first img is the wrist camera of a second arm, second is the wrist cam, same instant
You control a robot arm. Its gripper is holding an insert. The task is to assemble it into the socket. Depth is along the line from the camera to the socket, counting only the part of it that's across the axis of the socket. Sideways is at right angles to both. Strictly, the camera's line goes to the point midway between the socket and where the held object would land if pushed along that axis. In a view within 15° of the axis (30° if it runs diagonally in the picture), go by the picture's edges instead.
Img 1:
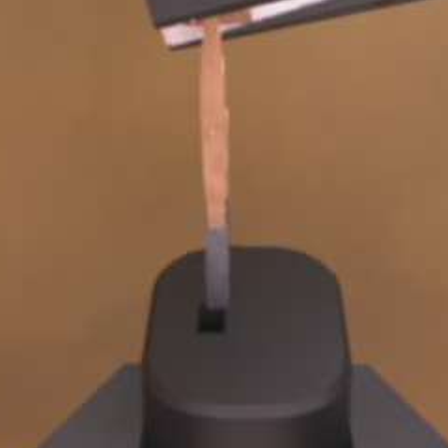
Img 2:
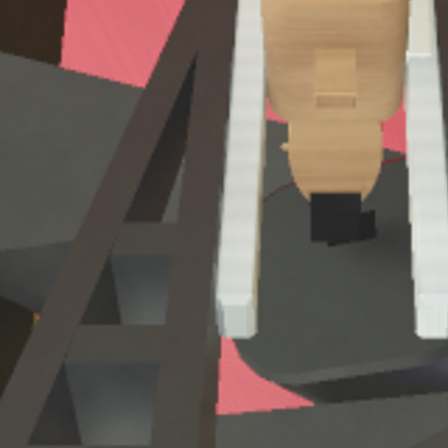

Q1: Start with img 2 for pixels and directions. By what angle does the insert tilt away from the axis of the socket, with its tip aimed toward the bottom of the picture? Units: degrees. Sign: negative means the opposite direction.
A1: 19
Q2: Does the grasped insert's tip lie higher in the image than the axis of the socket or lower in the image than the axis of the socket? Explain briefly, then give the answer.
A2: Tip at [335, 231], socket at [351, 228]
Gap along the axis ≈ 1.9 mm
Pushed straight in, it lands at [344, 238]
Its miss has a component of 12.0 px toward the bottom of the picture
Scale that way ≈ 10.52 px/mm
Offset = 12.0 / 10.52 = 1.1 mm
Answer: Lower
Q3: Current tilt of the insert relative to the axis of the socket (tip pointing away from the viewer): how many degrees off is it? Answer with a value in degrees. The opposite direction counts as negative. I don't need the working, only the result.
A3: 20
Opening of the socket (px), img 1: [211, 317]
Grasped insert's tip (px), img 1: [219, 306]
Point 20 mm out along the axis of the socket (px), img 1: [209, 142]
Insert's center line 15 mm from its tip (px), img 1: [215, 158]
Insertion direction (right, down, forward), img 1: [0.00, 0.95, 0.32]
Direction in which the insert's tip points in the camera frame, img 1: [0.03, 0.99, -0.15]
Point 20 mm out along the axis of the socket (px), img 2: [244, 149]
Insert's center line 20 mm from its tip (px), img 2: [335, 132]
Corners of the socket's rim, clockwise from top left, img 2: [327, 219], [375, 209], [376, 237], [327, 247]
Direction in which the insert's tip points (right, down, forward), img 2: [0.00, 0.53, 0.85]
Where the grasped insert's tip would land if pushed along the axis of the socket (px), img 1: [219, 321]
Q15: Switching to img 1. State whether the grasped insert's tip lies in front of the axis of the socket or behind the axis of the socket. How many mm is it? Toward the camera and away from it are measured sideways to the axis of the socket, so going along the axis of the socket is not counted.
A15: 0.8 mm in front
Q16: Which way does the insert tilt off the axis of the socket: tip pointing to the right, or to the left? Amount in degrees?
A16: 1 deg right
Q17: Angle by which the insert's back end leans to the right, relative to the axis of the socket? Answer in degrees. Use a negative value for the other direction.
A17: -1
